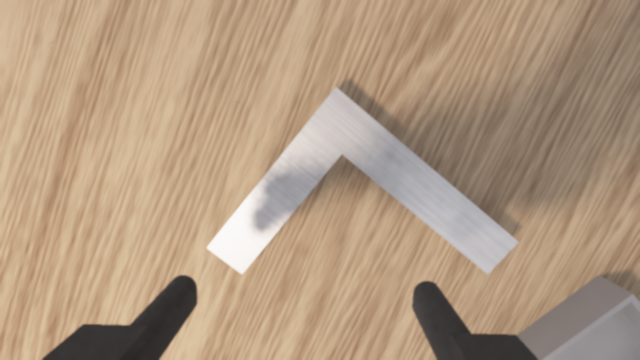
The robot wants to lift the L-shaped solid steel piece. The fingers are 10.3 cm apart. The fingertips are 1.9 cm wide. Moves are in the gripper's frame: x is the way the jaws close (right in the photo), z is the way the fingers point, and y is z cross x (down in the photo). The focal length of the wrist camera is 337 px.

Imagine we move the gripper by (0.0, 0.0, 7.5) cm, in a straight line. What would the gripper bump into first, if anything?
The L-shaped solid steel piece

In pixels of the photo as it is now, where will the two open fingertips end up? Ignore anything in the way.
(236, 239) and (383, 243)

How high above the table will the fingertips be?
1.3 cm

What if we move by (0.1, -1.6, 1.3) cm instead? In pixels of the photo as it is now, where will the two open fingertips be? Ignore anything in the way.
(208, 250) and (410, 255)

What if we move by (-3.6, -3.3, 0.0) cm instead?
(117, 225) and (338, 230)

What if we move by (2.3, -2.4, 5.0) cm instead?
(263, 217) and (430, 221)

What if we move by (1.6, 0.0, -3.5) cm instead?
(206, 339) and (478, 346)

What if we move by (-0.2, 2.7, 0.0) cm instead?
(195, 343) and (403, 348)

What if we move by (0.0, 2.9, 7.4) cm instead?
(237, 279) and (381, 282)

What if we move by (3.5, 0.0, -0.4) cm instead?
(269, 299) and (489, 304)
